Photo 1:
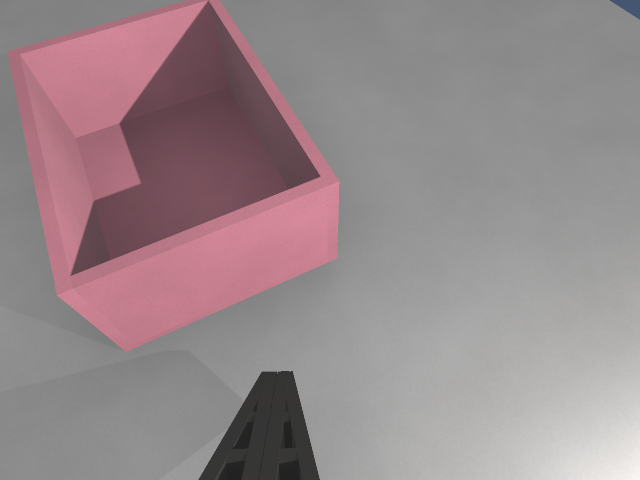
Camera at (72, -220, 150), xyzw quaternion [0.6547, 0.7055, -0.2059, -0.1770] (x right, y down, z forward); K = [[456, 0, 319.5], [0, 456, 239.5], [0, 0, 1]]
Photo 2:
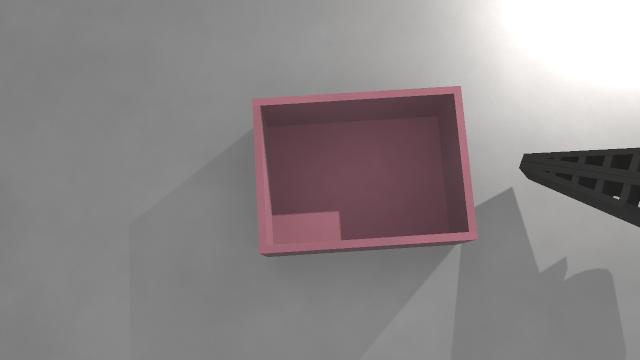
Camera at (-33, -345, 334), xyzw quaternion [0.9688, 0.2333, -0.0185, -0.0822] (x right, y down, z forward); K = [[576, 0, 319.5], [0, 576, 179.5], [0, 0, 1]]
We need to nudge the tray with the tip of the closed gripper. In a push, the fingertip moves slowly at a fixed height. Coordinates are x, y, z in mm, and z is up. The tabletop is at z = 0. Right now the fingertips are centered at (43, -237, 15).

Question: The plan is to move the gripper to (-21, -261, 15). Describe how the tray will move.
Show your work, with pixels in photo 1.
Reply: The push goes from (278, 396) to (234, 210).
In photo 1, it goes mostly up.
The center of mass is at (178, 165). Projected to the push's height, it's at (180, 169).
The push's line passes right of the center of mass.
Pushing up, right of the center of mass, turns it counterclockwise.
Answer: It slides, and turns counterclockwise by about 10° (seen from above).

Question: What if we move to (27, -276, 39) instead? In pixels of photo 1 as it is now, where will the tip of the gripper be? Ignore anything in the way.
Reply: (132, 302)

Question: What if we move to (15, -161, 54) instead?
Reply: (594, 261)
